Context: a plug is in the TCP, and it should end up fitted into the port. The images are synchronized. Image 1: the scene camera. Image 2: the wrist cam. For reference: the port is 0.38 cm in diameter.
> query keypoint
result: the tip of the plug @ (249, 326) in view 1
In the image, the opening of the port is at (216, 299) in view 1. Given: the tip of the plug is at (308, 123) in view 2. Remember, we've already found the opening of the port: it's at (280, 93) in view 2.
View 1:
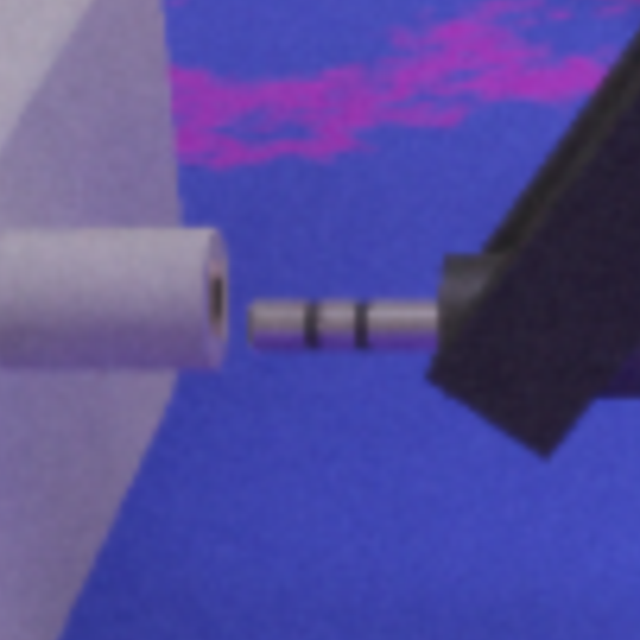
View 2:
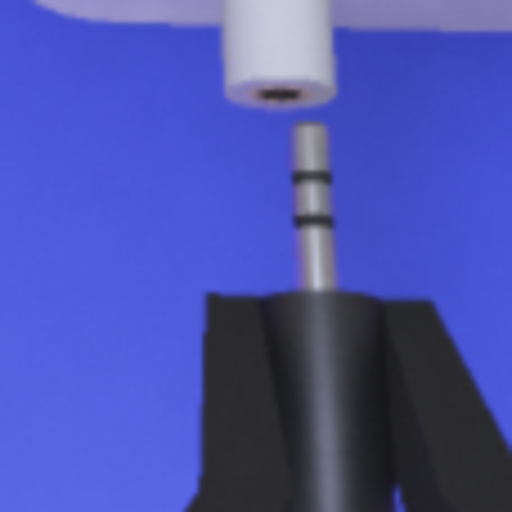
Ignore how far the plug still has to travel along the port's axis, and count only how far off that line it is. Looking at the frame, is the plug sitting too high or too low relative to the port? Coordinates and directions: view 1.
Too low
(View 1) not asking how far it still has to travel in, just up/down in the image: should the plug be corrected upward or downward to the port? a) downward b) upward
b
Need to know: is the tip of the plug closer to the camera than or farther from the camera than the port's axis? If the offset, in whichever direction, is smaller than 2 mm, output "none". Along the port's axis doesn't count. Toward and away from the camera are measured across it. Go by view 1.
Farther
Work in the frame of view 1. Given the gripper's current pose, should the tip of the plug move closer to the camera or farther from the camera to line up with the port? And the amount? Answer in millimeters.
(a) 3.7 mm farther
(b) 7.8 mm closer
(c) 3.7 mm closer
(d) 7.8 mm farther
c
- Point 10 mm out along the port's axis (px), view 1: (358, 298)
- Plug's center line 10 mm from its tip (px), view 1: (390, 326)
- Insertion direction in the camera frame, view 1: [-0.98, 0.02, 0.19]
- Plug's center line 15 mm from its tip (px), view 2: (319, 314)
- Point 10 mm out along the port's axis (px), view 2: (286, 218)
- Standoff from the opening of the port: 1.6 mm
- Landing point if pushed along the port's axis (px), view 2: (307, 104)
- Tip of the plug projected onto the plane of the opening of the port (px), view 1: (226, 326)
